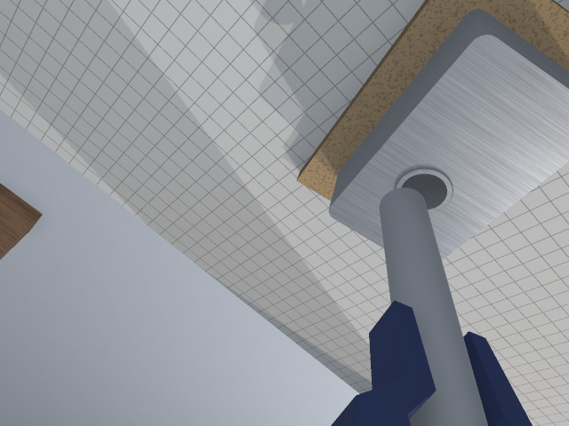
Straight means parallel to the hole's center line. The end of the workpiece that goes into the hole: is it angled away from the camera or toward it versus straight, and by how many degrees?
Away from the camera, 3°
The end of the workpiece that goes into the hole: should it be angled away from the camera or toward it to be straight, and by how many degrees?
Toward the camera, 3°
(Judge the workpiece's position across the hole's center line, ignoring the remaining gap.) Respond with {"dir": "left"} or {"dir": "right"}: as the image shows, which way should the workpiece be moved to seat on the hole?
{"dir": "right"}
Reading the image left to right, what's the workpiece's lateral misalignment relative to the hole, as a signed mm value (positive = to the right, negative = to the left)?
-8.0 mm
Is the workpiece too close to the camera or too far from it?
Too close
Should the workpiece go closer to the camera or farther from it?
Farther
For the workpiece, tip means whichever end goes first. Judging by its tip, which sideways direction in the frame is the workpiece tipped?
Left
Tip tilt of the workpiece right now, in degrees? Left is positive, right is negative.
+8°
